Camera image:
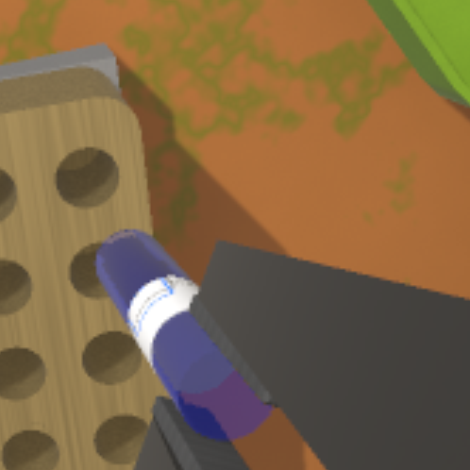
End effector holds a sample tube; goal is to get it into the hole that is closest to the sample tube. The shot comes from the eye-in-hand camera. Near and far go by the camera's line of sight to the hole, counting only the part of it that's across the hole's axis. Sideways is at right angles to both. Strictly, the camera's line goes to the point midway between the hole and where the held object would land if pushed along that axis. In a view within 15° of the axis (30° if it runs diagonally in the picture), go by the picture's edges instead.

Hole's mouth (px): (87, 178)
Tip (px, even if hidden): (128, 261)
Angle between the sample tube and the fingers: 0°
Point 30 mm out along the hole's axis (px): (112, 233)
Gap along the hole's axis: 46.7 mm
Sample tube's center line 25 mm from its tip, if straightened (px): (161, 331)

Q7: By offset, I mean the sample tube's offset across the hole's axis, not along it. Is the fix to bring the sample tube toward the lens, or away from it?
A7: Away from the lens, 1.8 mm.

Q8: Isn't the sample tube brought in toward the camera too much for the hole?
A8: Yes

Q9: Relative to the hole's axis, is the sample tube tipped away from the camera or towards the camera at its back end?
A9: Towards

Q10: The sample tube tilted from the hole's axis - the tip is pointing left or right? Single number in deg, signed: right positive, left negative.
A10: -4

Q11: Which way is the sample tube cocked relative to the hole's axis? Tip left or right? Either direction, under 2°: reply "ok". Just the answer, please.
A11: Left
